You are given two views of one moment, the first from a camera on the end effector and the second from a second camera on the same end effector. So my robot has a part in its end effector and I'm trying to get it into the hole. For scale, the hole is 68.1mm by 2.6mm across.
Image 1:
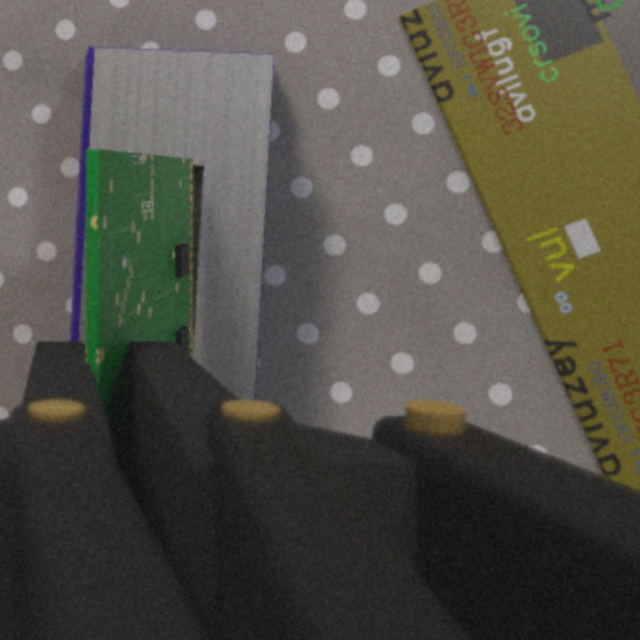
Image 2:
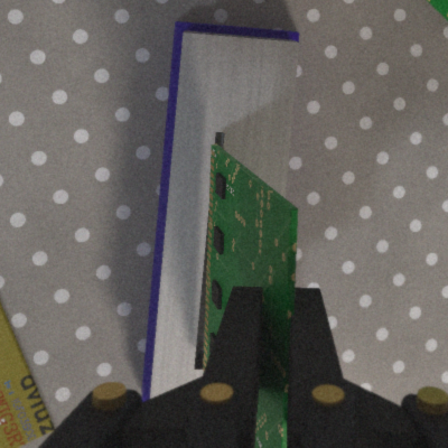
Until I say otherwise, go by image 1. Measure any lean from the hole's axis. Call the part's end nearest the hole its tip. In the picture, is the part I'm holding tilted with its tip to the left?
No

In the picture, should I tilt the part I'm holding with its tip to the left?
Yes

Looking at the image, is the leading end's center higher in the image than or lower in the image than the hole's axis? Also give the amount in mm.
1.5 mm higher

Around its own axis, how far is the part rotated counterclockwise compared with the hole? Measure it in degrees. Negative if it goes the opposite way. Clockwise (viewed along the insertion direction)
3.2

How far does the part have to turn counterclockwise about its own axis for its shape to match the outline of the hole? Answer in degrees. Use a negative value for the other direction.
-3.2
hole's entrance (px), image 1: (187, 346)
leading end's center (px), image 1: (188, 344)
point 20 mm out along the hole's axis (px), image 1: (192, 368)
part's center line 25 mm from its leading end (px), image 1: (159, 372)
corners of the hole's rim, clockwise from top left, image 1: (190, 166), (203, 167), (184, 525), (170, 523)
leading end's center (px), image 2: (209, 265)
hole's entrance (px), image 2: (209, 250)
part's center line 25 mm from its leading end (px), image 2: (234, 303)
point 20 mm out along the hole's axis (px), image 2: (210, 278)
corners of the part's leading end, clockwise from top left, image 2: (210, 148), (216, 148), (208, 380), (202, 381)
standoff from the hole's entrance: 7.0 mm
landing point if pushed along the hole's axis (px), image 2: (209, 256)
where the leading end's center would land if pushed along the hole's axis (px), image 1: (187, 337)

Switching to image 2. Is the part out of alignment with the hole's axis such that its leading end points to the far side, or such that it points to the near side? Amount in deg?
1.4 degrees to the near side
